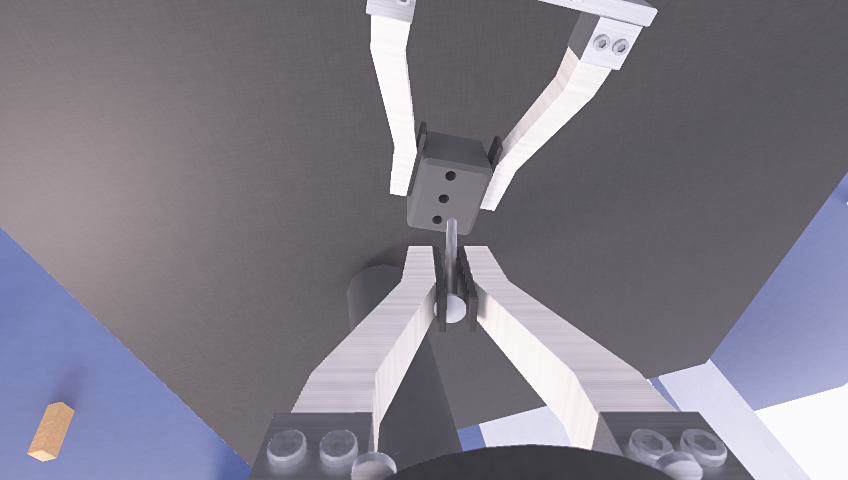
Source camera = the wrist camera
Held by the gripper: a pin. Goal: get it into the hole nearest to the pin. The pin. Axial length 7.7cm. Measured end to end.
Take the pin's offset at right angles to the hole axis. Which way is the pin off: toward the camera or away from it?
Away from the camera, 1.8 mm.

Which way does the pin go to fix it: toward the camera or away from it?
Toward the camera, 1.8 mm.

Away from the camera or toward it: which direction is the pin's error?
Away from the camera.

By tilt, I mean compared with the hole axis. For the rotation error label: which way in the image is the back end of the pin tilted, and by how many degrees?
Left, 4°

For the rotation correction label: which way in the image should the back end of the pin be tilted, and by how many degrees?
Right, 4°

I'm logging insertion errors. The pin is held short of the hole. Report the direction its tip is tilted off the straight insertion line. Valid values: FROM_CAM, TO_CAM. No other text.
FROM_CAM

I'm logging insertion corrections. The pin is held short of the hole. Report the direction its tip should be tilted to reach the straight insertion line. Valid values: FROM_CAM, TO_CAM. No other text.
TO_CAM

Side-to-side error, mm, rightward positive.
2.5 mm

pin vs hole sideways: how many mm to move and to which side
2.5 mm, left
